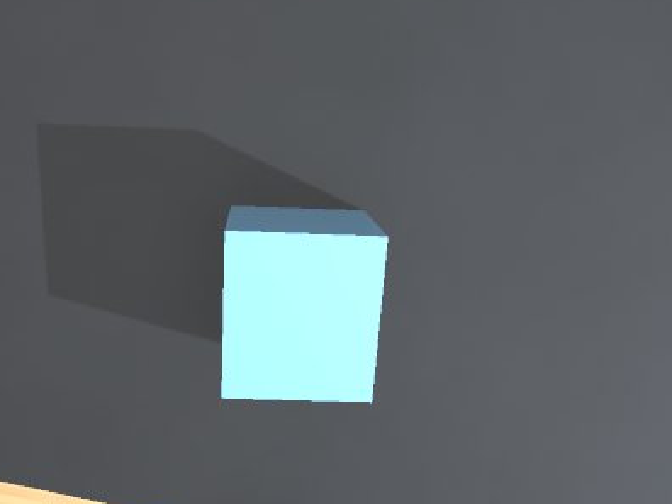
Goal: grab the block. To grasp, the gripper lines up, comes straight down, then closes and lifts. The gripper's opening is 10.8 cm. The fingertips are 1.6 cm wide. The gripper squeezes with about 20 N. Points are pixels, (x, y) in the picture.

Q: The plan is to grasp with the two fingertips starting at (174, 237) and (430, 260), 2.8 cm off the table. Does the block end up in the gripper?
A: Yes
